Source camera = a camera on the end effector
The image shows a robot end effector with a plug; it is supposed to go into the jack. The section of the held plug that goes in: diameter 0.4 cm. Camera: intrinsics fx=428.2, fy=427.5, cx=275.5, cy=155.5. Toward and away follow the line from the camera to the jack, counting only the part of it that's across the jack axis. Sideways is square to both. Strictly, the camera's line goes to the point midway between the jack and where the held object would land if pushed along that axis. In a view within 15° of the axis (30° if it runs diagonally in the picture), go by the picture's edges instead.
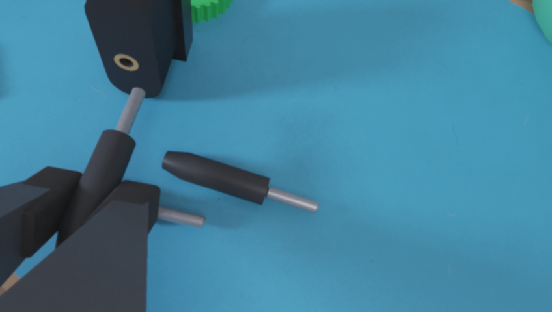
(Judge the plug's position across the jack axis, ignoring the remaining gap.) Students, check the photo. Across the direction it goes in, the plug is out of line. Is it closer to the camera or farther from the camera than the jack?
Closer
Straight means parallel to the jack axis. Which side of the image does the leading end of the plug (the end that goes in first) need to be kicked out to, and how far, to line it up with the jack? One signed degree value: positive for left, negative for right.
3°
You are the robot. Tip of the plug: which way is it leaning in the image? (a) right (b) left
a
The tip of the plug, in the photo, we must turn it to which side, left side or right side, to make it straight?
left
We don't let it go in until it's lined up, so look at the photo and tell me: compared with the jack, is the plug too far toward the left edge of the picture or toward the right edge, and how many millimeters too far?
Toward the right edge, 6.5 mm
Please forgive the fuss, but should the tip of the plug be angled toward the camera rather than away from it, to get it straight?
Yes
